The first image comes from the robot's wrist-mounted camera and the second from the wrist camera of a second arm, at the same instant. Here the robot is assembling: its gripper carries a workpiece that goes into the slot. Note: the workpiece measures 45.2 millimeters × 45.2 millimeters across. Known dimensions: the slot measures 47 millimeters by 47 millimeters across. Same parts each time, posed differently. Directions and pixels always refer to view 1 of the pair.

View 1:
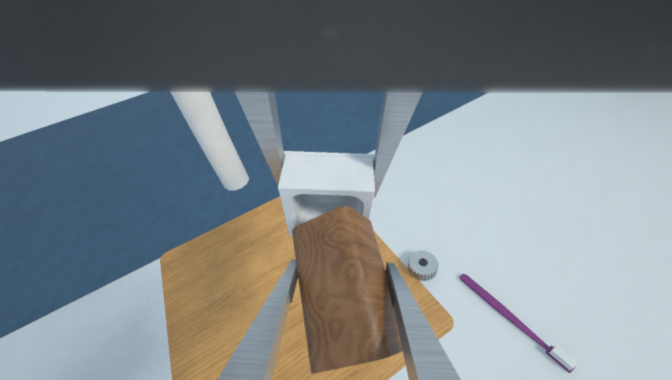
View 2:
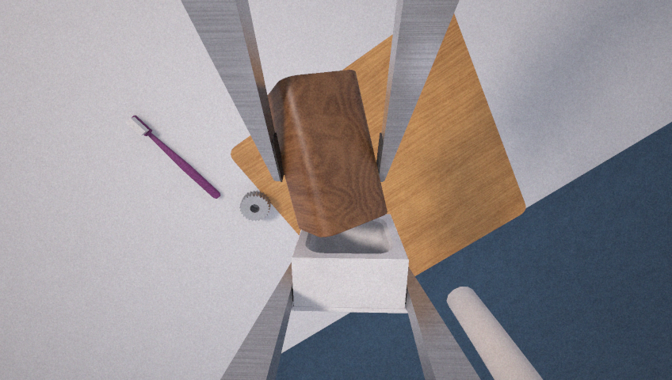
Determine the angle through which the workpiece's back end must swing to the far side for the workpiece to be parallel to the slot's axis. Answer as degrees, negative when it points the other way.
-9

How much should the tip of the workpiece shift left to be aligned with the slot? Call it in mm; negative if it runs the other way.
5

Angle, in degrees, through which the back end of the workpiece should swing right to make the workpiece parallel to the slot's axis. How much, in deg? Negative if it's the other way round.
-14

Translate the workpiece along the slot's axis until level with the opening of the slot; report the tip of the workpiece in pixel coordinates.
(333, 215)

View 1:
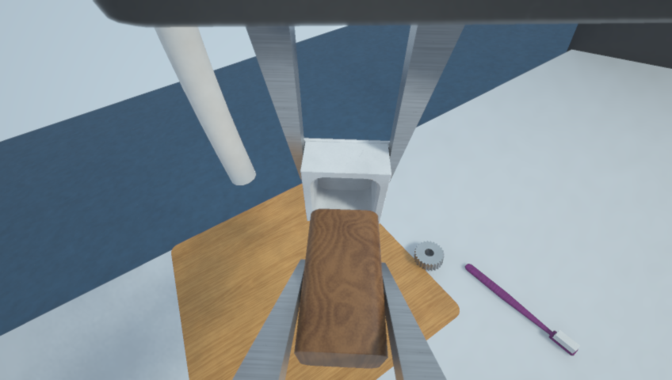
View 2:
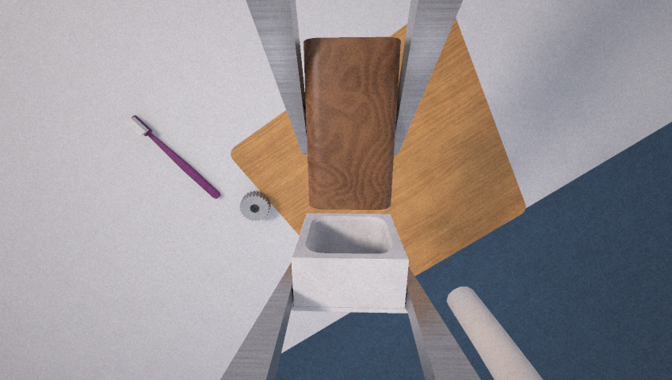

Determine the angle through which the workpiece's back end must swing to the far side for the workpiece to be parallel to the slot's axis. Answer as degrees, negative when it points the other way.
0

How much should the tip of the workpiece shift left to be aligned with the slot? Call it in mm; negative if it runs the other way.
0

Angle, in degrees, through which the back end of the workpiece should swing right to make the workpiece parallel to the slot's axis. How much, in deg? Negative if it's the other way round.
0

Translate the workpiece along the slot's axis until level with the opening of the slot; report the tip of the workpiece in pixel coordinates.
(344, 200)
